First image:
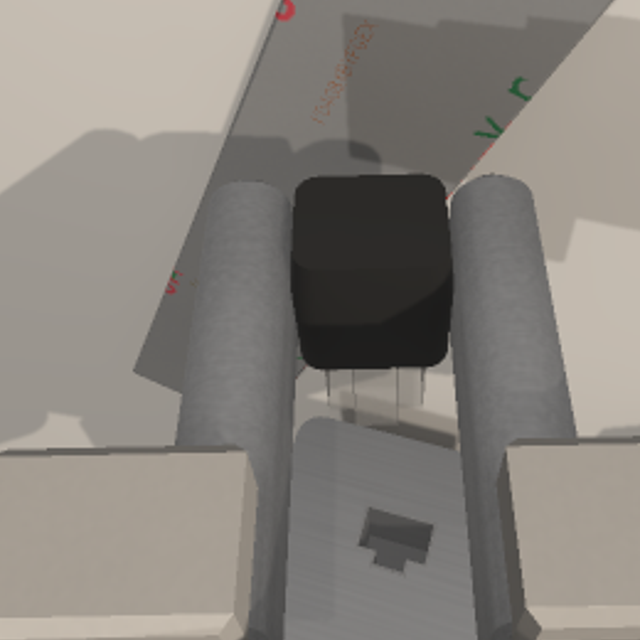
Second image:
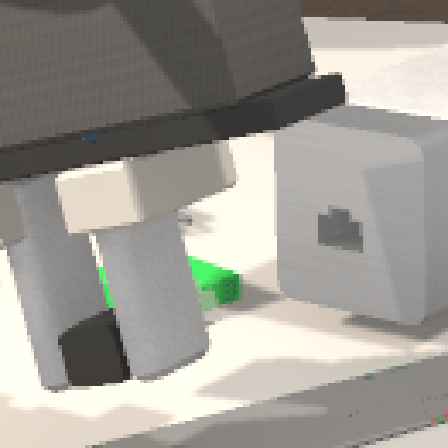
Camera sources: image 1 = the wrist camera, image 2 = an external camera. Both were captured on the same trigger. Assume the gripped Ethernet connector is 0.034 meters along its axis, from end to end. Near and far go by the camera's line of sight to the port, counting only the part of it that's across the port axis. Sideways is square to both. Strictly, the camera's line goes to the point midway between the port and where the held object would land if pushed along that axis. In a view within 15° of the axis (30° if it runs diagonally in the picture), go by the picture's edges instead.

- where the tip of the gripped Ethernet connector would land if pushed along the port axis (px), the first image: x=378, y=533
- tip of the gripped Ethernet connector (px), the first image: x=375, y=385

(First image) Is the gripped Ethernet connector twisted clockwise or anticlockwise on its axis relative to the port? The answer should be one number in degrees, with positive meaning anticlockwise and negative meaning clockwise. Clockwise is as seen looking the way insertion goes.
16.6

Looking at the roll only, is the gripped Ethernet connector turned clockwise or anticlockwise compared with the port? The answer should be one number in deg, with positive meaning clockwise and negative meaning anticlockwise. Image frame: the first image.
-16.6
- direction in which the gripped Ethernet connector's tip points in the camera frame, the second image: [0.55, -0.13, 0.83]
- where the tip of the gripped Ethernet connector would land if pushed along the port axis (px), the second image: x=351, y=233
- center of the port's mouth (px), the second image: x=340, y=233

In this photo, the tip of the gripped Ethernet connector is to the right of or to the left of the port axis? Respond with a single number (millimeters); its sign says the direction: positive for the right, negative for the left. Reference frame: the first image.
-3

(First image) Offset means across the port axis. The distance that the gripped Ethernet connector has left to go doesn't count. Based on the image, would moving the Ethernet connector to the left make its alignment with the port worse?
Yes

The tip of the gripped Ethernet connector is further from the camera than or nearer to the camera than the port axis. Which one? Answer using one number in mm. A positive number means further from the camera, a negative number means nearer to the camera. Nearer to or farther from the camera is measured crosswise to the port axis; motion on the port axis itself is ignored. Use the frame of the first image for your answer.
0

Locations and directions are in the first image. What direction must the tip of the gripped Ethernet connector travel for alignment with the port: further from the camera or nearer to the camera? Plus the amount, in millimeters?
0 mm
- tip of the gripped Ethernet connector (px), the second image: x=197, y=306
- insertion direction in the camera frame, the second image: [0.55, -0.13, 0.82]
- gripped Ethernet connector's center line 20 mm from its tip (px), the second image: x=135, y=336

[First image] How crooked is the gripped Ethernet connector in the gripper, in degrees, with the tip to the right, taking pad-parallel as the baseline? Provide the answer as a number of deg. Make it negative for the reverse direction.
0.3
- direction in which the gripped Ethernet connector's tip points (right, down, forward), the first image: [0.02, 0.65, 0.76]
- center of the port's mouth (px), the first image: x=396, y=535
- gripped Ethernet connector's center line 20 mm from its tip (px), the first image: x=373, y=297
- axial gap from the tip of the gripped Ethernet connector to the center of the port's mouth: 55 mm
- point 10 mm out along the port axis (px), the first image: x=396, y=515
